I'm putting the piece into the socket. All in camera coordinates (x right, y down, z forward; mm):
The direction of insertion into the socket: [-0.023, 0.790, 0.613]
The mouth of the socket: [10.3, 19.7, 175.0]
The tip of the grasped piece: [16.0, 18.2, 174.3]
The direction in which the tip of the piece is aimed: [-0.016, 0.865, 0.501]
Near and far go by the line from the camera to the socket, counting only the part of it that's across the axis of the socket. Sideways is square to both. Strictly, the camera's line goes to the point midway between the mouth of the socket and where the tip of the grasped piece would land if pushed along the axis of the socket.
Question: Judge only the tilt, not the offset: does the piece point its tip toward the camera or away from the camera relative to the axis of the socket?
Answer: Toward
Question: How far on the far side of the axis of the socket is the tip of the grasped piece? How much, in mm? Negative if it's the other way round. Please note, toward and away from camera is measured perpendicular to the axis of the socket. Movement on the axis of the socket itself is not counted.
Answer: 1.1
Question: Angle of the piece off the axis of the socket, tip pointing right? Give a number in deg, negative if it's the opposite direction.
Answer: 1
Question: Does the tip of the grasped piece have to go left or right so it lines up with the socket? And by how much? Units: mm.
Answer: Left, 5.6 mm
